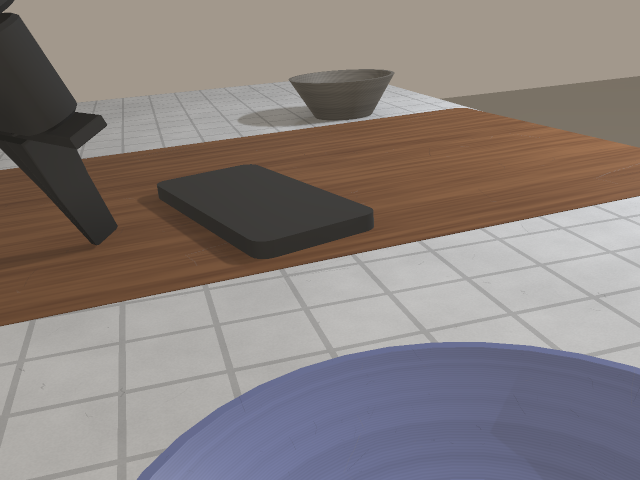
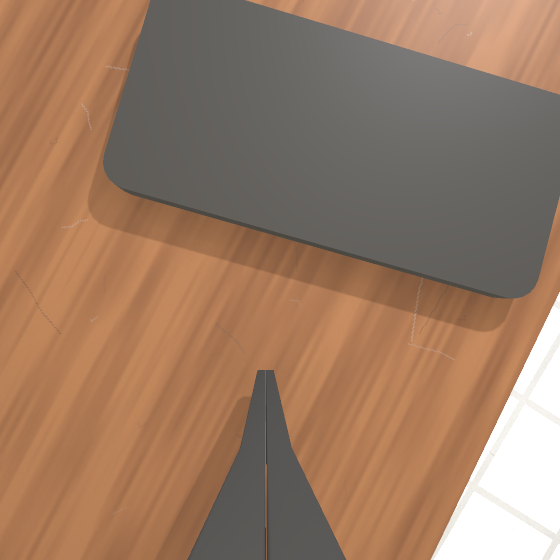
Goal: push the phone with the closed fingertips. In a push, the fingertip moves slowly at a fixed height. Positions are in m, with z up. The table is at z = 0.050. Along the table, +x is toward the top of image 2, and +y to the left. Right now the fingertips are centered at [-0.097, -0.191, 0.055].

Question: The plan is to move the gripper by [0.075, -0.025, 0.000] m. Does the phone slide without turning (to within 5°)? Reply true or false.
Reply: true
